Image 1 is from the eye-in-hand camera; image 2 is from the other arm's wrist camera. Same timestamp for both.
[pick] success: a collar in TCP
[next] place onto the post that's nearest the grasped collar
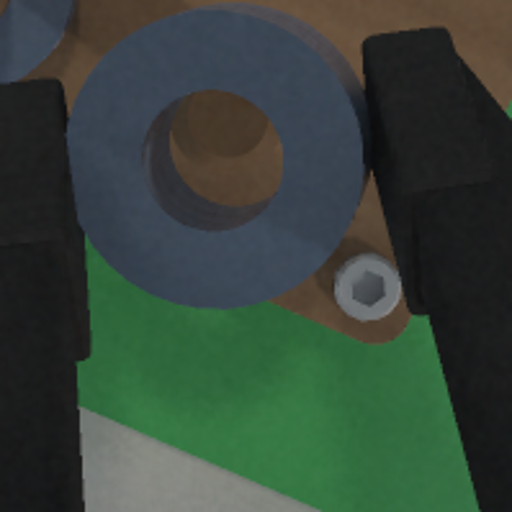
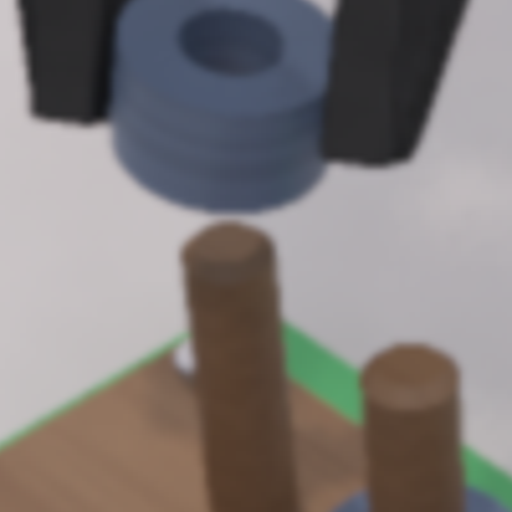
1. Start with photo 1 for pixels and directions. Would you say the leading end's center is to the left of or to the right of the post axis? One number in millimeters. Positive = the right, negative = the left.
0.2
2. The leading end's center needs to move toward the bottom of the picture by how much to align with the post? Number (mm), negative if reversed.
-1.0
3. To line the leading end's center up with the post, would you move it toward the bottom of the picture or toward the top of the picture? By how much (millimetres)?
1.0 mm up
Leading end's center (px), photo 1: (234, 141)
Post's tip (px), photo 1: (227, 117)
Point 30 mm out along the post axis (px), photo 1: (243, 152)
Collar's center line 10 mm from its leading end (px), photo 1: (216, 157)
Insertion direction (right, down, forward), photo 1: [-0.02, -0.07, 1.00]
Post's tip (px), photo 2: (227, 240)
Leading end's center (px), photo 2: (220, 145)
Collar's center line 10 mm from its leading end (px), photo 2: (229, 61)
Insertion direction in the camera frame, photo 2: [0.02, 0.69, 0.72]
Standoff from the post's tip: 10.8 mm
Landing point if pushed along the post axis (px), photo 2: (229, 234)
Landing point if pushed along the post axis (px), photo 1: (229, 129)
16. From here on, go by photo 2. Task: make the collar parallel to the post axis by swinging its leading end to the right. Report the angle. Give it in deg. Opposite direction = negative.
9
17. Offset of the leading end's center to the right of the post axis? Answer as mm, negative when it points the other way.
0.3
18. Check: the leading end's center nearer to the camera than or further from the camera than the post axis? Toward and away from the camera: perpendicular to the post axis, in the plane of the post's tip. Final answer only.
Further
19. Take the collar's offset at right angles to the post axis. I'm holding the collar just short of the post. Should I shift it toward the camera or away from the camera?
I should shift it toward the camera.
